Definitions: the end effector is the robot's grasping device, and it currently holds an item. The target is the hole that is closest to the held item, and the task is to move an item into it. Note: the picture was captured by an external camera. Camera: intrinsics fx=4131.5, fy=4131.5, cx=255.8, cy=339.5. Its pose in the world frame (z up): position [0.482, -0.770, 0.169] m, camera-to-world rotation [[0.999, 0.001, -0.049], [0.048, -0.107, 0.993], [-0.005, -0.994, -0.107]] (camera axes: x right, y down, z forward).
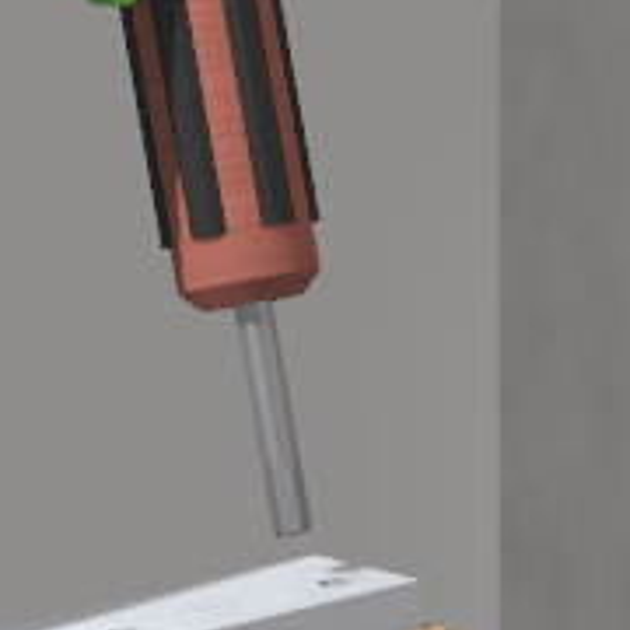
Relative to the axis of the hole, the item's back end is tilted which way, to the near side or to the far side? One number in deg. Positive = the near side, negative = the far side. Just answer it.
-11
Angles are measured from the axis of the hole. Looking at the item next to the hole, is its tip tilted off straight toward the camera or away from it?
Its tip is tilted off toward the camera.
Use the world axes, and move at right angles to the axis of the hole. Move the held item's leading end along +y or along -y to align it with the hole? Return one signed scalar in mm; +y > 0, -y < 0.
-1.4
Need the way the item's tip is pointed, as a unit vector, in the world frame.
[0.18, -0.12, -0.98]
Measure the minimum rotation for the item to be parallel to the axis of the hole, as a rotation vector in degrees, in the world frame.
[10, 5, 1]
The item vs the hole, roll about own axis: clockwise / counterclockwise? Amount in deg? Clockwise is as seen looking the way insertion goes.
Unclear from this view: somewhere between 20 degrees clockwise and 23 degrees counterclockwise. A closer look or another angle would help.
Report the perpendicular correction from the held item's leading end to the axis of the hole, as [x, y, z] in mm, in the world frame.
[5.5, -1.4, 0.4]
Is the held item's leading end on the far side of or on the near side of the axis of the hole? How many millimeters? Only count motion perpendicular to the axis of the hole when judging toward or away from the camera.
Can't tell exactly from this view: somewhere between 4.0 mm to the near side and 6.0 mm to the far side. A closer look or another angle would help.
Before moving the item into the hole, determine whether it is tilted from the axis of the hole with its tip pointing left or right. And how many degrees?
right, 5 degrees
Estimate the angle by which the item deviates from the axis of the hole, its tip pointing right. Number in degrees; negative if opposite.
5
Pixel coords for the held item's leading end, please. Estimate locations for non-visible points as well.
[293, 534]
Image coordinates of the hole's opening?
[336, 582]
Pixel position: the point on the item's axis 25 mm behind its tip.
[263, 362]
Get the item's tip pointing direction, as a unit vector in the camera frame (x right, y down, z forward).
[0.17, 0.98, -0.02]
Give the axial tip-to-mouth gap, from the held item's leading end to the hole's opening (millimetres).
7.2 mm
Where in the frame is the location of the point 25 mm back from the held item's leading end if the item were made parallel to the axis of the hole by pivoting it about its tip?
[277, 363]
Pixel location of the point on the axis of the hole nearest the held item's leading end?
[332, 533]
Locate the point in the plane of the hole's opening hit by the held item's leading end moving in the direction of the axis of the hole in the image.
[298, 583]
